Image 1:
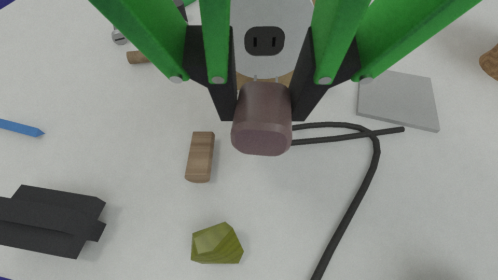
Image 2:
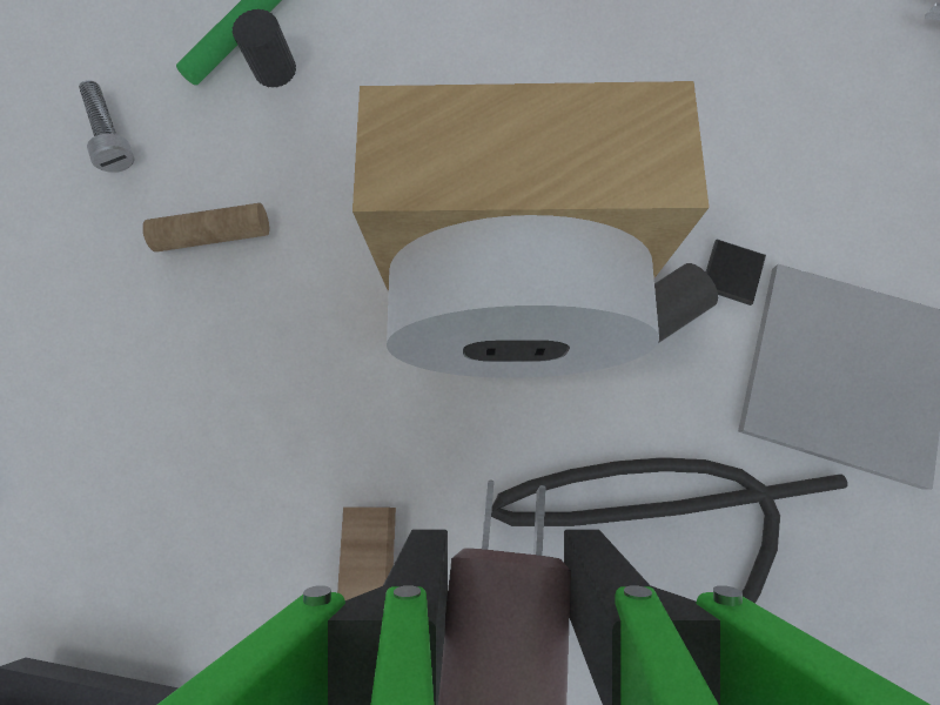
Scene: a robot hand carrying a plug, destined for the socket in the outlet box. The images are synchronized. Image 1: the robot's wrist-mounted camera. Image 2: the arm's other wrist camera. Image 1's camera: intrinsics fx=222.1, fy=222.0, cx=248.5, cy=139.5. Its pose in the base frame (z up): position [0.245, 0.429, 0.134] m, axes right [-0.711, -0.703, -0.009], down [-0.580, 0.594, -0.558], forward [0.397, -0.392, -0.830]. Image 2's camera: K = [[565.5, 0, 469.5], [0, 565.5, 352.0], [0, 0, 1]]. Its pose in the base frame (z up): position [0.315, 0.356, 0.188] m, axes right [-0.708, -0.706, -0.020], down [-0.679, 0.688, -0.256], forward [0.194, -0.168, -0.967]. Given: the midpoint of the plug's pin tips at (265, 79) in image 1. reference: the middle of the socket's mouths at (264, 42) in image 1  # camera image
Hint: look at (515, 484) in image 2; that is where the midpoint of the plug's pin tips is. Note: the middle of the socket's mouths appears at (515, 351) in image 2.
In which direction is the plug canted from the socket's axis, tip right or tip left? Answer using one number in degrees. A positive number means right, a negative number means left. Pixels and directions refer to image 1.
5
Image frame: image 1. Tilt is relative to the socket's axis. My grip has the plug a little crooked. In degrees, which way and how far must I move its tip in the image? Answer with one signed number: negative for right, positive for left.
5°
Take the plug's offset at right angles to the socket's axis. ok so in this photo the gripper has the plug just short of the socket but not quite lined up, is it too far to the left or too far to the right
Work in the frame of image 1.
too far to the left
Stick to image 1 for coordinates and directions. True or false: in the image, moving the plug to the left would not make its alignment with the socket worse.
False
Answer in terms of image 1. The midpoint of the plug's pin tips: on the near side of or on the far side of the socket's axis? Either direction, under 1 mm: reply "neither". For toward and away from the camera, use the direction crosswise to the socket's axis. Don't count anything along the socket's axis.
far side
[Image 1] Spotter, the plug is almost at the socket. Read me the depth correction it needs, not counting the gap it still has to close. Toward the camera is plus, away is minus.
+3.6 mm
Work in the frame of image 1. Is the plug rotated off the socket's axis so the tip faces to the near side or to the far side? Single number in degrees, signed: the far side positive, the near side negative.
9
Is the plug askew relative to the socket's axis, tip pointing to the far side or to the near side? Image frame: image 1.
far side
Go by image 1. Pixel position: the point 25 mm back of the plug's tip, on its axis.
(263, 105)
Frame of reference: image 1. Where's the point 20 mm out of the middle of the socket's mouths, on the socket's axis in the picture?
(265, 60)
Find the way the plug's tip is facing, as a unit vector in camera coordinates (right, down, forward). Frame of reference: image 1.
[0.10, -0.73, 0.67]
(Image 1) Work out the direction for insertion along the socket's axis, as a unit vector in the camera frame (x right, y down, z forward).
[0.00, -0.83, 0.56]
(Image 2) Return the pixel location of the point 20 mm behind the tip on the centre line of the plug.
(509, 569)
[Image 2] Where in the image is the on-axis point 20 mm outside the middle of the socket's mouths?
(517, 429)
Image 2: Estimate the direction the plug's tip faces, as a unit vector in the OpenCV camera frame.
[0.10, -0.91, 0.39]
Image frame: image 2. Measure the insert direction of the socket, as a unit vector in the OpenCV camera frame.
[0.00, -0.97, 0.26]
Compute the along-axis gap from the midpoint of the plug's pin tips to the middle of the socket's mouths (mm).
33.5
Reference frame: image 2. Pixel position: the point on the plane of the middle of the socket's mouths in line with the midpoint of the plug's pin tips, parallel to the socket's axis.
(513, 355)
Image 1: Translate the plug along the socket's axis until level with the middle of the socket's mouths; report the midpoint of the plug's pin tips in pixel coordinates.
(263, 47)
